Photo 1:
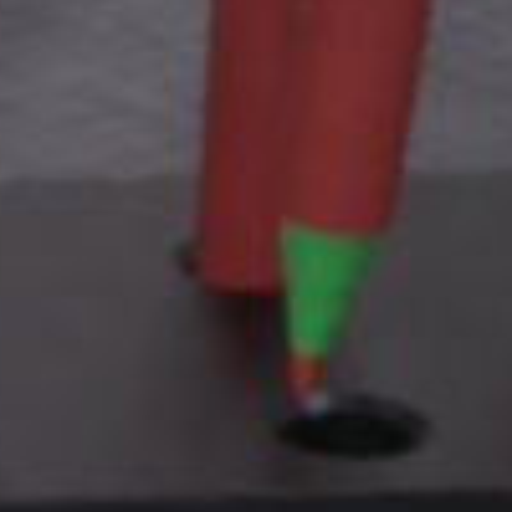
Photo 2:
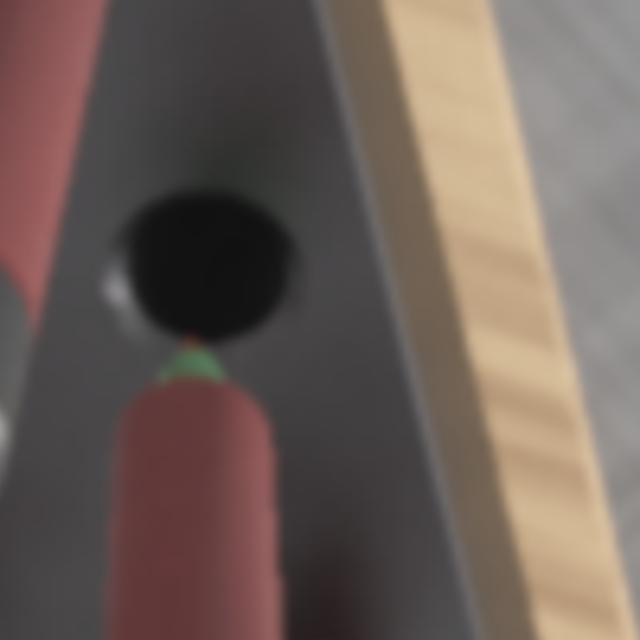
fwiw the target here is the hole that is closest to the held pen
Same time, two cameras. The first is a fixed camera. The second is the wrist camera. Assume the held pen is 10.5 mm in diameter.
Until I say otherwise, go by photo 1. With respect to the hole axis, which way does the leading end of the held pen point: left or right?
Left
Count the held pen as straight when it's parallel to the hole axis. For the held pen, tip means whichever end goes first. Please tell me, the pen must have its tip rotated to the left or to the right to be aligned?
To the right.
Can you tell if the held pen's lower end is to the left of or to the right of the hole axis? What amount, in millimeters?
Left, 4 mm
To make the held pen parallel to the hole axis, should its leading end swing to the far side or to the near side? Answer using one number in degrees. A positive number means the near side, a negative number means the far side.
+3
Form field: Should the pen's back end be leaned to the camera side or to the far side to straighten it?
The back end should be leaned 3° to the far side.
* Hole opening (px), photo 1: (347, 425)
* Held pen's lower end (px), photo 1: (301, 389)
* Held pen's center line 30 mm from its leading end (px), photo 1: (357, 66)
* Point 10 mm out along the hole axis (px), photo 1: (356, 316)
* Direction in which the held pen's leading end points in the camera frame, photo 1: [-0.12, 0.88, 0.46]
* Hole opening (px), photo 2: (205, 278)
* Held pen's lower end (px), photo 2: (192, 347)
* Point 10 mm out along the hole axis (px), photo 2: (196, 343)
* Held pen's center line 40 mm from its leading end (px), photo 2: (192, 603)
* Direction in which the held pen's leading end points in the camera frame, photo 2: [0.00, -0.27, 0.96]
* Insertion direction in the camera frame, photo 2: [0.06, -0.35, 0.94]
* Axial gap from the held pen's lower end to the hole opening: 3 mm
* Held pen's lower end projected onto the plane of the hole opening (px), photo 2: (194, 329)
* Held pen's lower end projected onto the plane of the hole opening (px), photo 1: (299, 418)
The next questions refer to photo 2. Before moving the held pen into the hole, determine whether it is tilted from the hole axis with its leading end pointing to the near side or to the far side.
Far side
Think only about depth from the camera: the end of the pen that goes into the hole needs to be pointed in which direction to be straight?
Toward the camera
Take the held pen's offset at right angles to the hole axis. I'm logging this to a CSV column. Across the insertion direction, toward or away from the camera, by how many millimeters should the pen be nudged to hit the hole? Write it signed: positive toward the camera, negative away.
4
